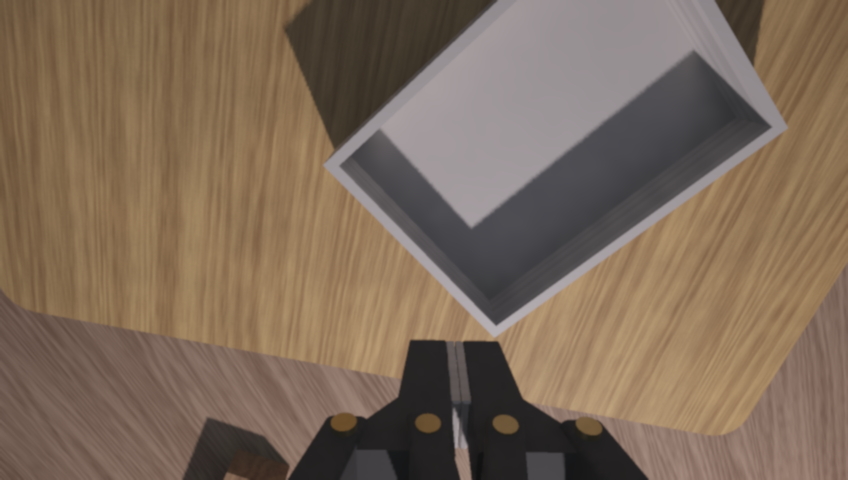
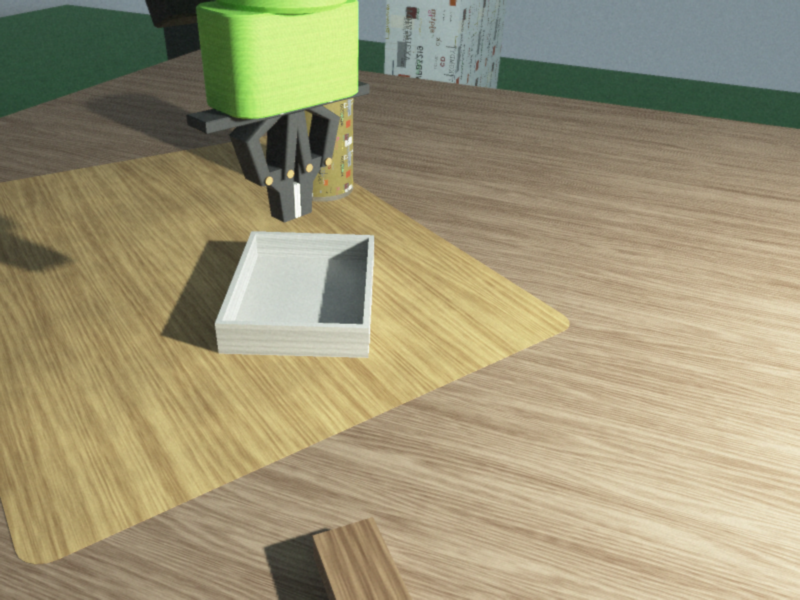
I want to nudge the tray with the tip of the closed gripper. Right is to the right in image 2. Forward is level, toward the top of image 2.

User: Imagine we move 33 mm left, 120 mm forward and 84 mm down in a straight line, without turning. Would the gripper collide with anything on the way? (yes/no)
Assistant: yes
